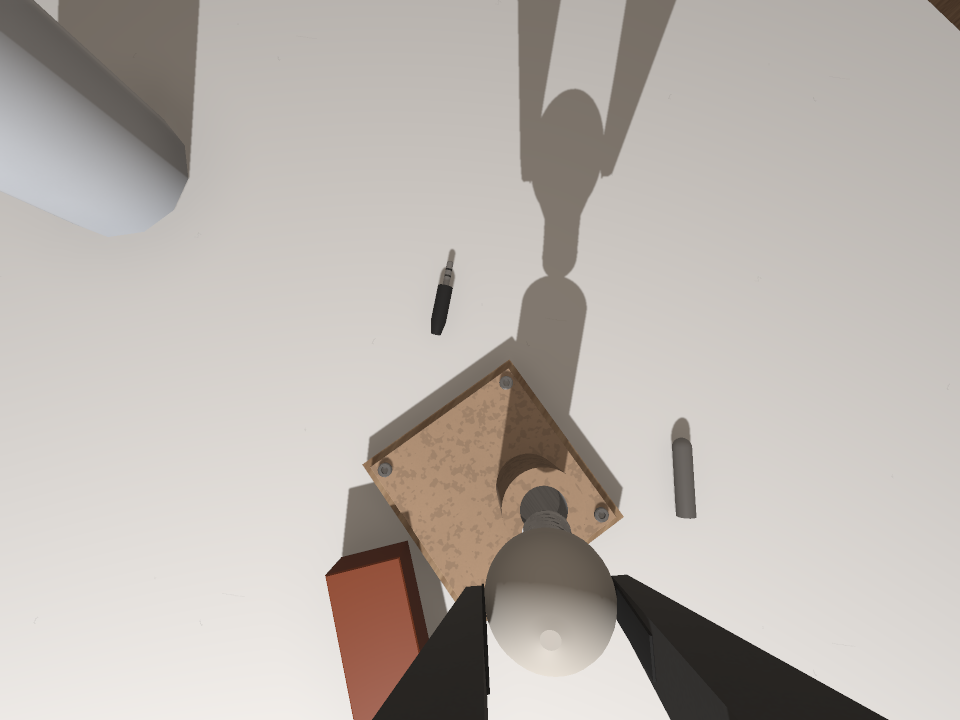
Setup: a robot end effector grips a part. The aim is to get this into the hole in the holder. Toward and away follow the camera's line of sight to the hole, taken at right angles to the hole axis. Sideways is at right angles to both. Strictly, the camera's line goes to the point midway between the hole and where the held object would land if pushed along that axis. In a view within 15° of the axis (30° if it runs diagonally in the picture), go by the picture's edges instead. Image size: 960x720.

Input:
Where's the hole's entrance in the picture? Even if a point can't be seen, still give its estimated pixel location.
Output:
(543, 510)

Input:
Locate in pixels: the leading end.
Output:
(546, 533)

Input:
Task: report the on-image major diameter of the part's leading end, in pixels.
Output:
47 px

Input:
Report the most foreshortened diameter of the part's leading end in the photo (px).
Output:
44 px

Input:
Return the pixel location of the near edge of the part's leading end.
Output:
(534, 513)

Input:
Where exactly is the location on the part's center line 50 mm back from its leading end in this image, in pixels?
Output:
(550, 629)

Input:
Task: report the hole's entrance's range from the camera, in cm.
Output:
17.9 cm

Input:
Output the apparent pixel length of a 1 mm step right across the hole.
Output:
2.6

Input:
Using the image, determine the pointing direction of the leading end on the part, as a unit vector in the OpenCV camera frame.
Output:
[0.14, -0.05, 0.99]

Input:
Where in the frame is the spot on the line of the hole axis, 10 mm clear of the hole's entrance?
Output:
(548, 516)

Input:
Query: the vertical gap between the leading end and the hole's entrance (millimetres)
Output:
18 mm

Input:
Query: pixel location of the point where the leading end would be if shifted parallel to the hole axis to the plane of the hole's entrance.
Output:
(539, 519)

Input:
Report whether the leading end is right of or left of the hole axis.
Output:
Left

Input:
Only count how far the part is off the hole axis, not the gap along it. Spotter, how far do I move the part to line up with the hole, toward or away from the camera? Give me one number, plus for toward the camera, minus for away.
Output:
+2 mm

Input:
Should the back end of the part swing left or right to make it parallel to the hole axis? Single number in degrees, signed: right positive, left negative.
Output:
11

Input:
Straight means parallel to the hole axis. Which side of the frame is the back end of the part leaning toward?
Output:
Left

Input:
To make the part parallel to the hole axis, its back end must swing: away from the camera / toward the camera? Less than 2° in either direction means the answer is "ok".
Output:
Toward

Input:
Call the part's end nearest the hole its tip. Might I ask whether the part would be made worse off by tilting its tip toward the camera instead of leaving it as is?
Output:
Yes

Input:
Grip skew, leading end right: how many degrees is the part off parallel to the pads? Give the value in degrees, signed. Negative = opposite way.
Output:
9

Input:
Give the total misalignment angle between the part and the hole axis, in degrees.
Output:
12°
